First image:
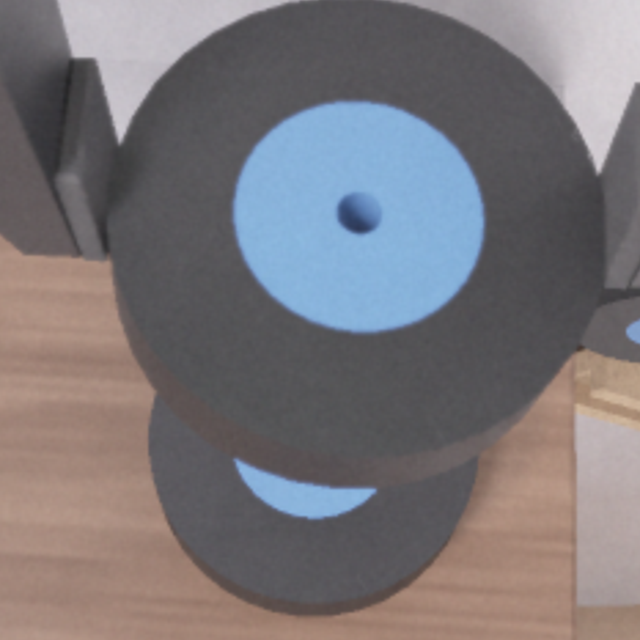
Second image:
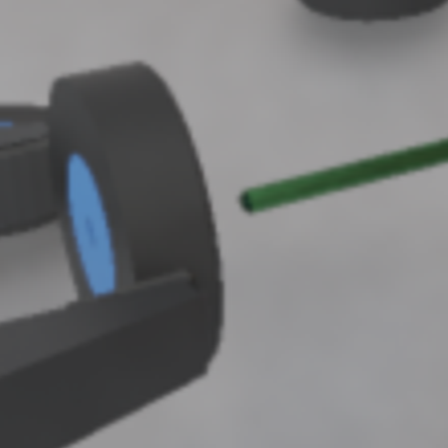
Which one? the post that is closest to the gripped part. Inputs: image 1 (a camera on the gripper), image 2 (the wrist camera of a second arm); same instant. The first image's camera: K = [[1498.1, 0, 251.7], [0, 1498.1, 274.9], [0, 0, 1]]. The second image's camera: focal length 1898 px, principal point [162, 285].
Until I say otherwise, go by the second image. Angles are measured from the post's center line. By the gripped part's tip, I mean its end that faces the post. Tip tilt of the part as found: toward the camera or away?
As found, the tip is tilted 3.2° toward the camera.
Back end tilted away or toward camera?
away
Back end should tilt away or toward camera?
toward
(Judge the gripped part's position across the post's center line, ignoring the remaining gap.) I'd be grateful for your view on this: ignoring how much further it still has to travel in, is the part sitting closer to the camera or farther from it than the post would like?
farther
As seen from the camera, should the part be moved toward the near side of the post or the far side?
near
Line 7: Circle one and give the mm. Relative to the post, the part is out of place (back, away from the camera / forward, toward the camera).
Back, away from the camera, 1.2 mm
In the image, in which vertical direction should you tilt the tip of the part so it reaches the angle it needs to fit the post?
Up
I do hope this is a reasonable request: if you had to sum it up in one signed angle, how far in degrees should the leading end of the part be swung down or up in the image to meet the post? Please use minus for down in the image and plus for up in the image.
+2.0°
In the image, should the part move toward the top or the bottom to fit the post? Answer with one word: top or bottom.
bottom
